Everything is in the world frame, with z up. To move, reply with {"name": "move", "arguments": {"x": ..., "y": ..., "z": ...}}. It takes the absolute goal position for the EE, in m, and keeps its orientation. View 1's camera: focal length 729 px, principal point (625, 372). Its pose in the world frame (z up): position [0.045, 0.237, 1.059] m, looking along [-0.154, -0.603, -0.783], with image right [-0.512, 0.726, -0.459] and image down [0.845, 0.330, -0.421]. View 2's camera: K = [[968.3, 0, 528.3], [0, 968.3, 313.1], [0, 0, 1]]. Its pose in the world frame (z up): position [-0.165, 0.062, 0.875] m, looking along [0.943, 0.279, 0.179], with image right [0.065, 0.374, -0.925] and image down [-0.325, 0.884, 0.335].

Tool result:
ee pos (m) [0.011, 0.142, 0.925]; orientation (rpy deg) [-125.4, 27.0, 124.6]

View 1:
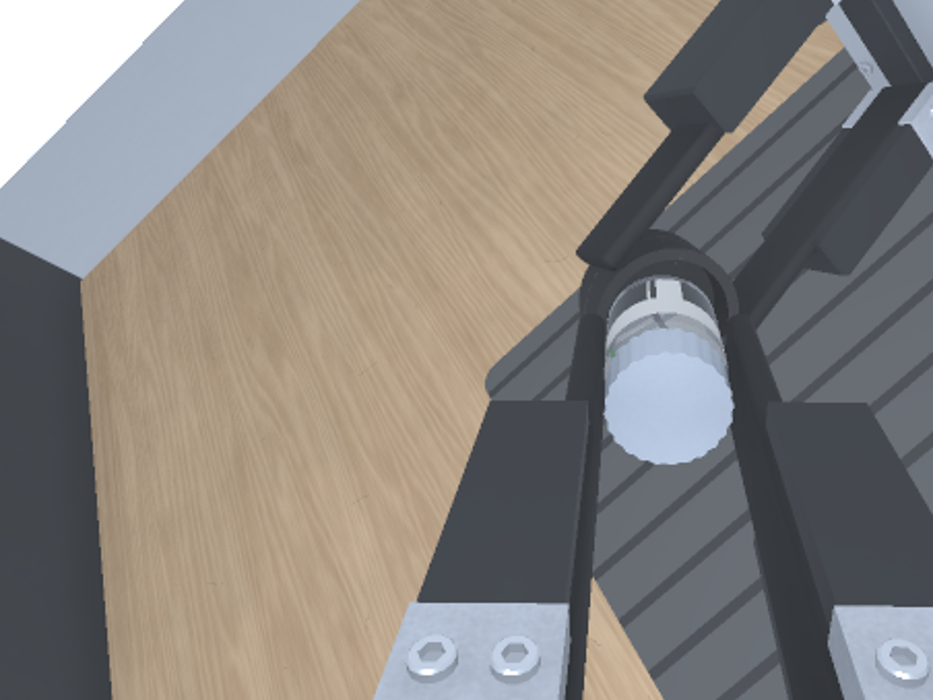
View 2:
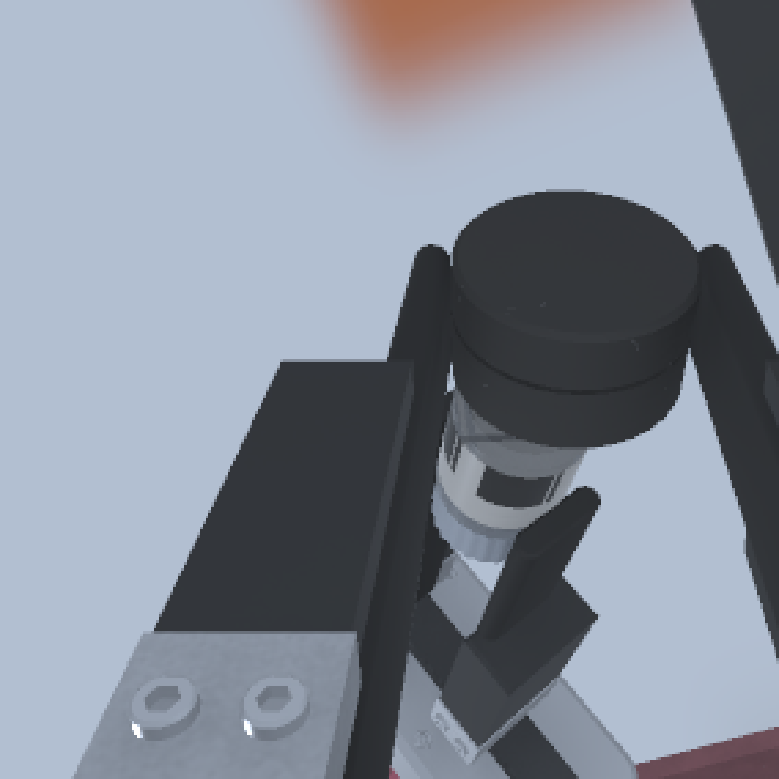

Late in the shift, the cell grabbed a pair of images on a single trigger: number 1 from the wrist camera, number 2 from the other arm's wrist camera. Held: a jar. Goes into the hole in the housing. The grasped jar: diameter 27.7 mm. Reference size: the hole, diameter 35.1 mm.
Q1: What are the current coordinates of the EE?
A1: [0.011, 0.142, 0.925]
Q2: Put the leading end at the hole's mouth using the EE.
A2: {"name": "move", "arguments": {"x": 0.007, "y": 0.136, "z": 0.915}}
